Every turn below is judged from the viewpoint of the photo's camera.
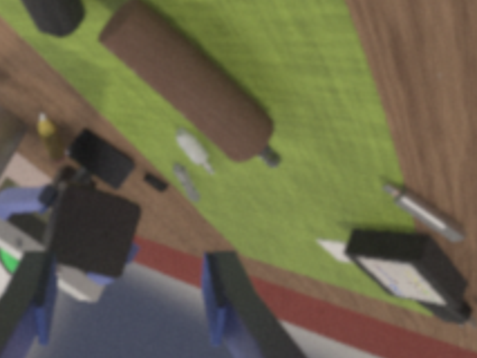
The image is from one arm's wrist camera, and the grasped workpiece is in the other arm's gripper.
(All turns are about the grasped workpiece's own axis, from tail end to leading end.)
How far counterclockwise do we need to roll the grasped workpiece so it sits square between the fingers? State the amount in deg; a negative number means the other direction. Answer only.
-18.6

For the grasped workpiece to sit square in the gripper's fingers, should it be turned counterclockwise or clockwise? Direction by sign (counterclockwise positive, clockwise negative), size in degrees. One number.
-18.6
